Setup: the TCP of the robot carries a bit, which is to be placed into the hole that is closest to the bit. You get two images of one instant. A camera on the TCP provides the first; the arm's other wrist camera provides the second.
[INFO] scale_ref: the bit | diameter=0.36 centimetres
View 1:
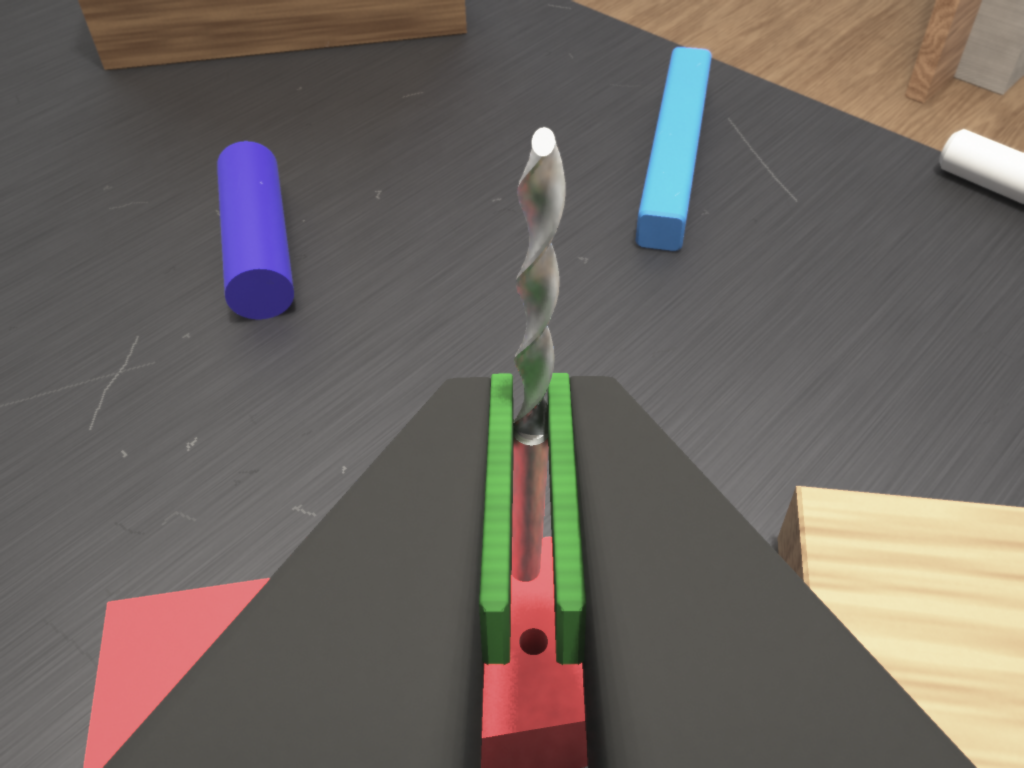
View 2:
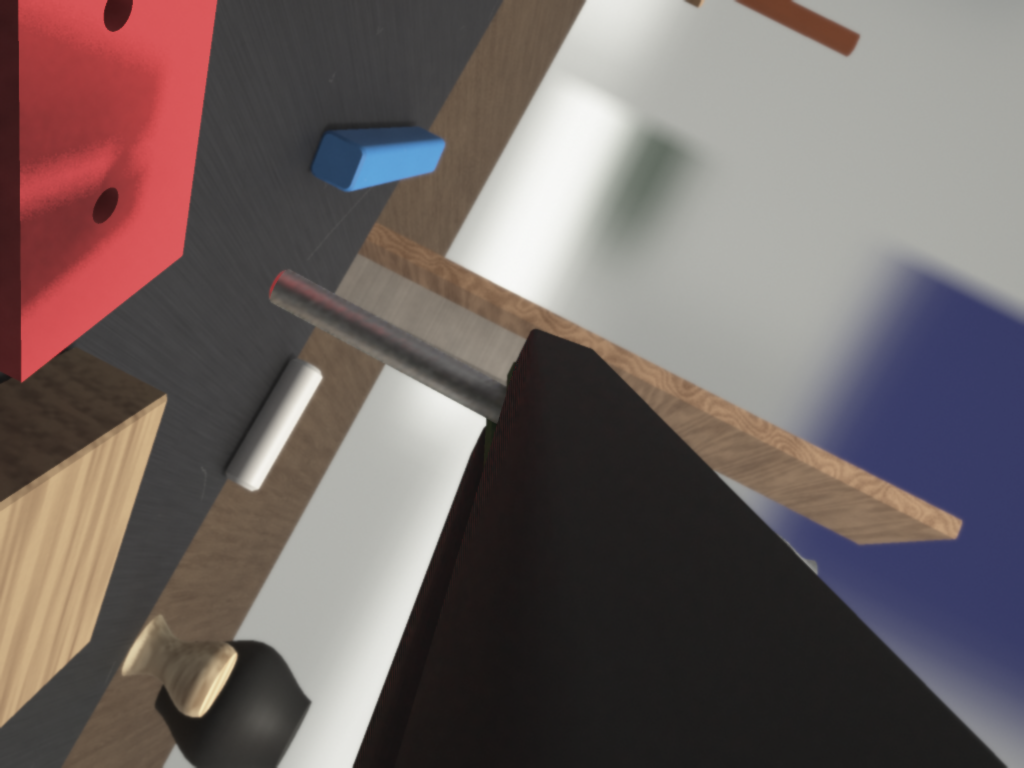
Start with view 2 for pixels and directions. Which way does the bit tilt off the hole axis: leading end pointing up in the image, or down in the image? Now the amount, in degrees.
up, 1°

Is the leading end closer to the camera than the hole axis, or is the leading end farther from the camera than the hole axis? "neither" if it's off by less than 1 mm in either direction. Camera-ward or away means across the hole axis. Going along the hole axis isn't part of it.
neither

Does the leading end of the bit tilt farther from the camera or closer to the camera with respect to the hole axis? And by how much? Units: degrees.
closer, 2°

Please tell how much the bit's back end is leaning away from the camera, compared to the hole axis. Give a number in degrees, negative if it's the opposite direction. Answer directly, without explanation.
+2

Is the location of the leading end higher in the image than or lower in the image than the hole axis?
higher

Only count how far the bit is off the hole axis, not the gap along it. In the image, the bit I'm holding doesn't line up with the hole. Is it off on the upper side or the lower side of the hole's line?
upper
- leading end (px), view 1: (525, 570)
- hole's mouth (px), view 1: (533, 641)
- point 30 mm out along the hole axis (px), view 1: (532, 516)
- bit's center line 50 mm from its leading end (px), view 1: (539, 234)
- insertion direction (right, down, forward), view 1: [0.02, 0.66, 0.75]
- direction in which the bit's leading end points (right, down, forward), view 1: [-0.01, 0.67, 0.74]
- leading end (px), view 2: (277, 284)
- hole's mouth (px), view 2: (105, 205)
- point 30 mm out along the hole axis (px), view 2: (381, 346)
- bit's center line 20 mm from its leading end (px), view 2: (460, 383)
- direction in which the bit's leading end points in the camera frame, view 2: [-0.88, -0.47, -0.01]
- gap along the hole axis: 18.4 mm
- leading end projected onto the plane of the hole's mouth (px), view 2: (107, 197)
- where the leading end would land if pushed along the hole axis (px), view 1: (526, 641)

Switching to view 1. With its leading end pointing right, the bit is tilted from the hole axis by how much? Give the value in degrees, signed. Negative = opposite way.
-2

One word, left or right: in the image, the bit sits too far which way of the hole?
left

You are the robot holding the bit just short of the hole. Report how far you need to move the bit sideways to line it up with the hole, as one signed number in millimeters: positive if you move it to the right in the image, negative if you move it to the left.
+0.9 mm
